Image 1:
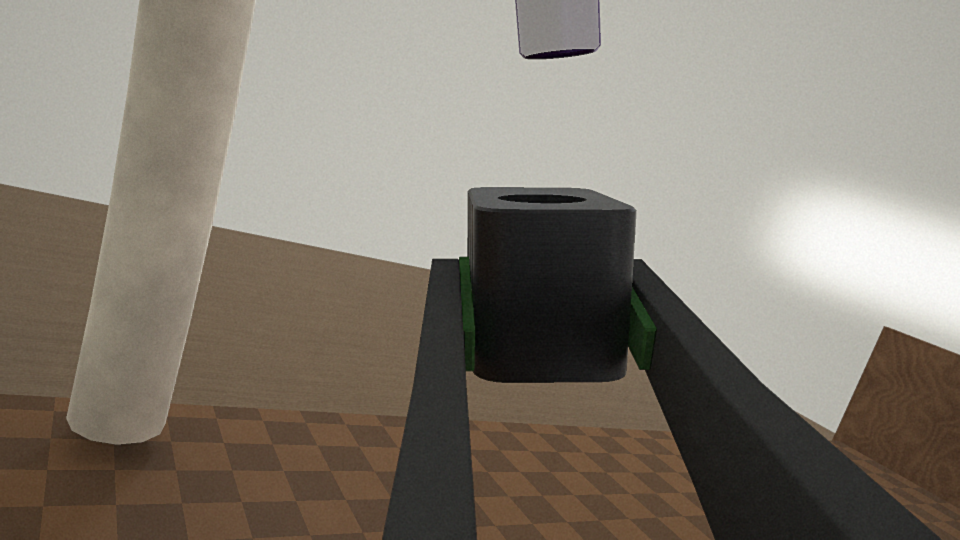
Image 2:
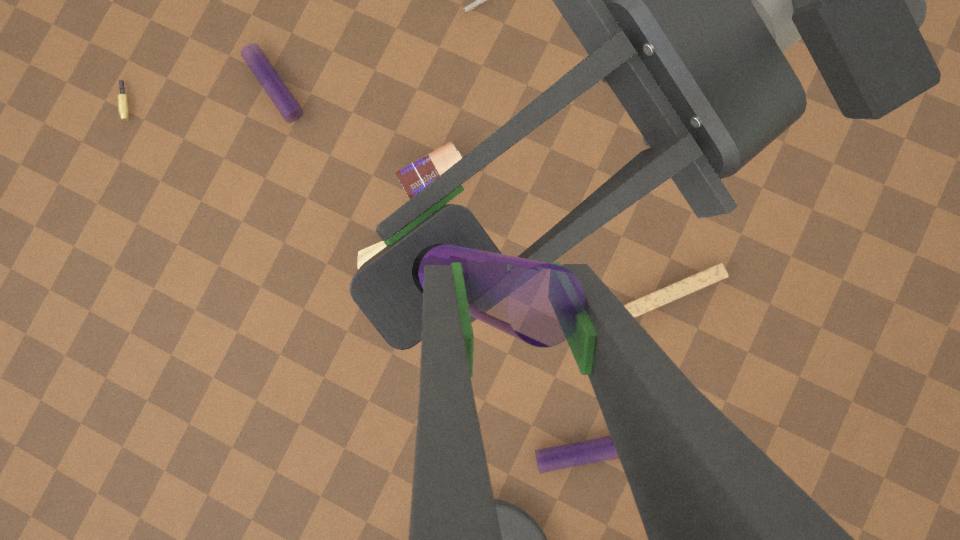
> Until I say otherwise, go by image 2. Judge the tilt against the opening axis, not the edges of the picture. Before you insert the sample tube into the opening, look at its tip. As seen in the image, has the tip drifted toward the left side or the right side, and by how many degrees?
The left side, 13 degrees

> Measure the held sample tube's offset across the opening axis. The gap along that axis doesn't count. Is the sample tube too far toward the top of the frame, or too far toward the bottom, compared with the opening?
Too far toward the top

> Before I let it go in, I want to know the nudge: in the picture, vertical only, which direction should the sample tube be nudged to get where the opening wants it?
Down
